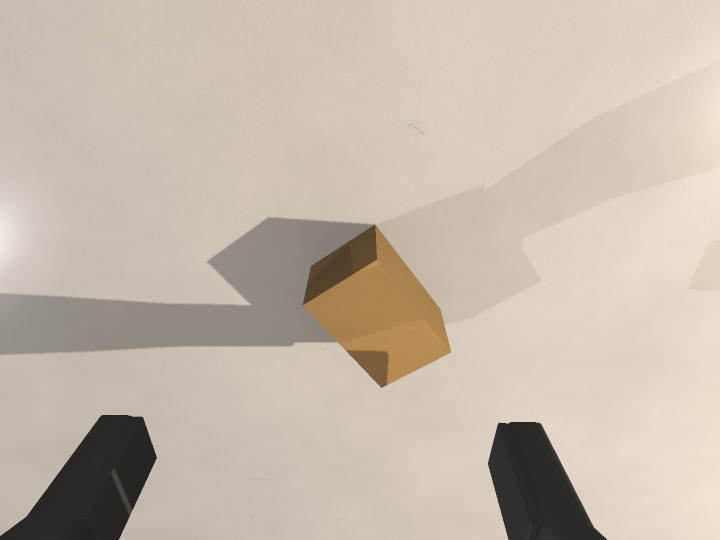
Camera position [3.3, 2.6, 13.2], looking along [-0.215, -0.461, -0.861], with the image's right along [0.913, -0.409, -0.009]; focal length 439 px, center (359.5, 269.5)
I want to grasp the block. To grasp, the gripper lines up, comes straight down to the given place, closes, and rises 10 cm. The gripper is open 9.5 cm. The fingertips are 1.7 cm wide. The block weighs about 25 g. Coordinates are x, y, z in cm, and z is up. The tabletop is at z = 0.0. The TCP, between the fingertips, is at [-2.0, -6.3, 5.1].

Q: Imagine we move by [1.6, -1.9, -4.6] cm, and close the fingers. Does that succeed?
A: No.

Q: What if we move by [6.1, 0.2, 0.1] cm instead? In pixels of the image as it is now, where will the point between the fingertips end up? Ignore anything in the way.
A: [540, 371]

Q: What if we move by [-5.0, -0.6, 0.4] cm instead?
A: [181, 508]

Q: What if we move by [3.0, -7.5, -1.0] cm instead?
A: [491, 520]

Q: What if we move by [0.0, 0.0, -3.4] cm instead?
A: [329, 357]

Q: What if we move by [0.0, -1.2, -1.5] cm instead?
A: [342, 425]

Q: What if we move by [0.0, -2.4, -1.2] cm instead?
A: [357, 454]

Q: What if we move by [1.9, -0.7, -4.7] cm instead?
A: [386, 331]
